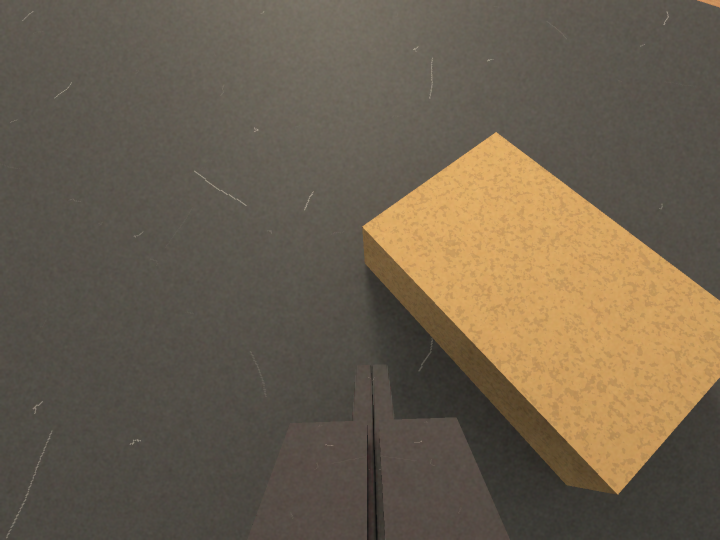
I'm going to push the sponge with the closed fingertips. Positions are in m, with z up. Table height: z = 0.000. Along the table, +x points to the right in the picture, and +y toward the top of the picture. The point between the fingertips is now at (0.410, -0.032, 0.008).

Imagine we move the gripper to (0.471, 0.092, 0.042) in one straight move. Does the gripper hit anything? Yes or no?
Yes

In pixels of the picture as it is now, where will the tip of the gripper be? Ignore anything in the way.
(542, 12)
